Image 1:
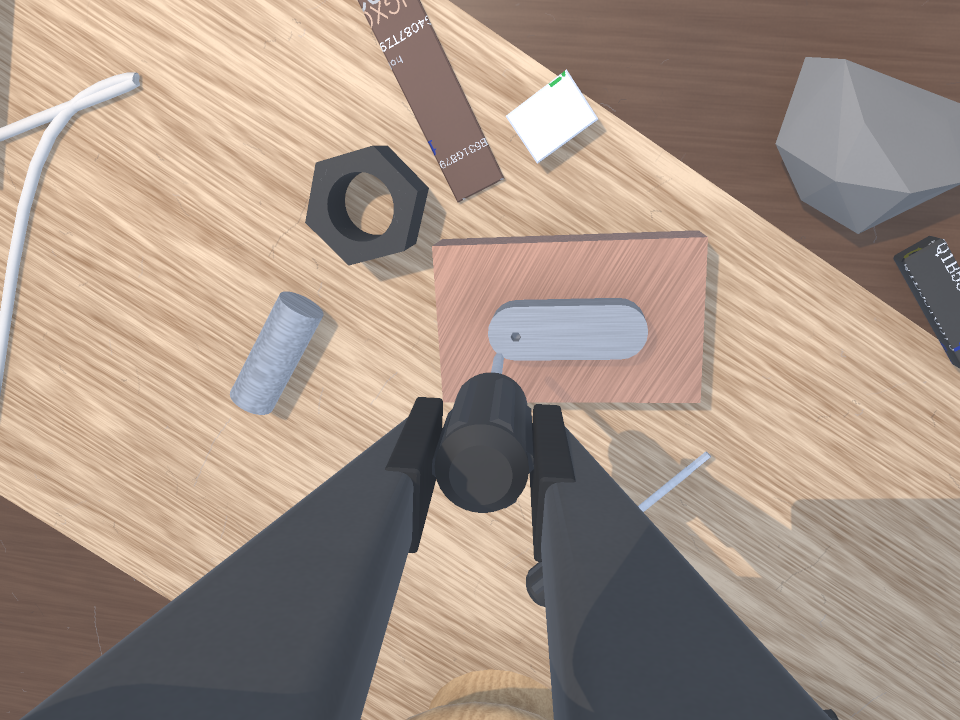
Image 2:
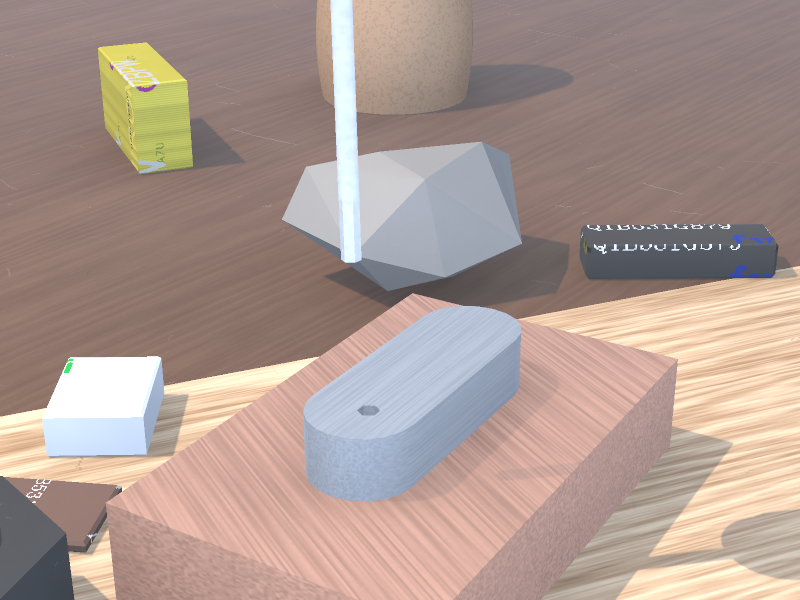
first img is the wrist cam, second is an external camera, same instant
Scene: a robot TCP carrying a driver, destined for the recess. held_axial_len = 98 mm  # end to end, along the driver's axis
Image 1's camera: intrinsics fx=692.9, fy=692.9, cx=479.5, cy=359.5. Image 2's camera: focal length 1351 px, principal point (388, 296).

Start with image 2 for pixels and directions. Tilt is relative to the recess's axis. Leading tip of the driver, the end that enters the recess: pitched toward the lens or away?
Toward the lens
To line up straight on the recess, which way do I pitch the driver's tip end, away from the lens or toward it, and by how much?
Away from the lens, 6°
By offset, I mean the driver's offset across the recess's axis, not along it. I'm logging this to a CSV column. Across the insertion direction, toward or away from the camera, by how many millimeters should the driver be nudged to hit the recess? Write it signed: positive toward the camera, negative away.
-2.0
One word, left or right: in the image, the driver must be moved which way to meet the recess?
right
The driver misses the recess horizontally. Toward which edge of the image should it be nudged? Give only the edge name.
right
